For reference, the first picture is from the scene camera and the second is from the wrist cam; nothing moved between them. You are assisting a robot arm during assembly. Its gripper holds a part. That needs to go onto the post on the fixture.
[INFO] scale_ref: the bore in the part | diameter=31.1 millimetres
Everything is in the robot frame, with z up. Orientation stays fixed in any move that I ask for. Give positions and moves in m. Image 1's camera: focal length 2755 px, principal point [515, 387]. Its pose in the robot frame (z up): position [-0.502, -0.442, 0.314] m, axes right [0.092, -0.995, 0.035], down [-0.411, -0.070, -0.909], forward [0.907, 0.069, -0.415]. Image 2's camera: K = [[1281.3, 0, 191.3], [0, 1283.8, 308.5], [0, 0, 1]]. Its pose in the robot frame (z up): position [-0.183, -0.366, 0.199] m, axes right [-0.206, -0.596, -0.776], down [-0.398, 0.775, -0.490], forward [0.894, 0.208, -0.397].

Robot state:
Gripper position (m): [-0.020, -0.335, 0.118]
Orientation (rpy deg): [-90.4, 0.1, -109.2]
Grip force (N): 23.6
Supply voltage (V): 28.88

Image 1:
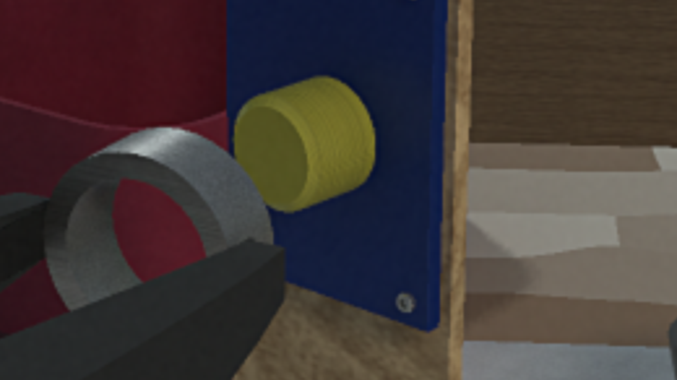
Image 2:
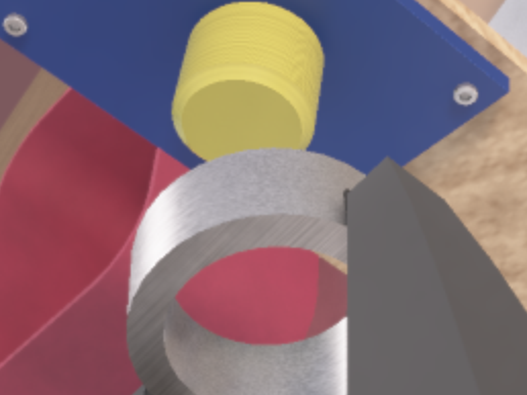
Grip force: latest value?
23.6 N
